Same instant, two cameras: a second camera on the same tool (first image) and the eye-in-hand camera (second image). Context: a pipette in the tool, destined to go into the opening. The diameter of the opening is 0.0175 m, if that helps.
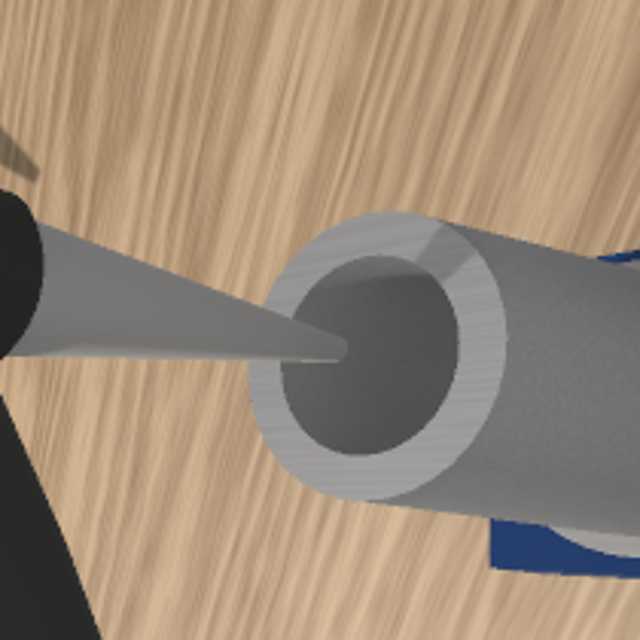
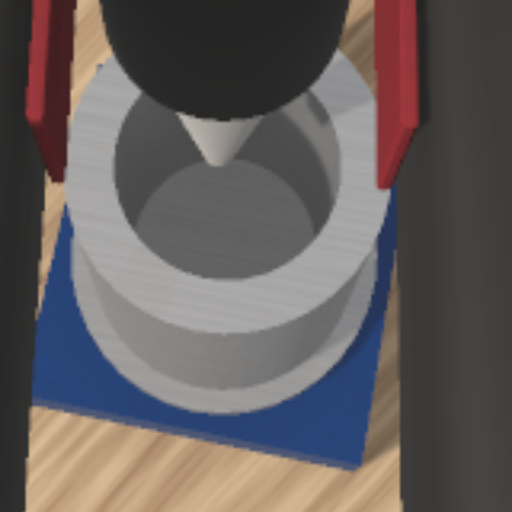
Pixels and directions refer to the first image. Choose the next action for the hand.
It's lined up and straight, so guide it straight in.
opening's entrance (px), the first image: (363, 355)
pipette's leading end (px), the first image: (336, 349)
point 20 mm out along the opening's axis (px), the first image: (184, 321)
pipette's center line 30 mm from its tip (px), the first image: (55, 295)
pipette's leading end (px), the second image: (218, 152)
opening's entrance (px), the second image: (227, 164)
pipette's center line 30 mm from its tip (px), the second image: (222, 35)
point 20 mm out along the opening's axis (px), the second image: (230, 95)
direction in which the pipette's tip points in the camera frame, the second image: [-0.03, 0.41, 0.91]
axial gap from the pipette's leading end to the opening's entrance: 2.3 mm
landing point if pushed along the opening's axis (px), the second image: (218, 159)
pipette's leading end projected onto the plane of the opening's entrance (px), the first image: (355, 353)
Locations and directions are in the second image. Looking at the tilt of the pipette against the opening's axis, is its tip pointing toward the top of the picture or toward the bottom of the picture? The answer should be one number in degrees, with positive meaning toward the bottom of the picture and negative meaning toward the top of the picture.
0
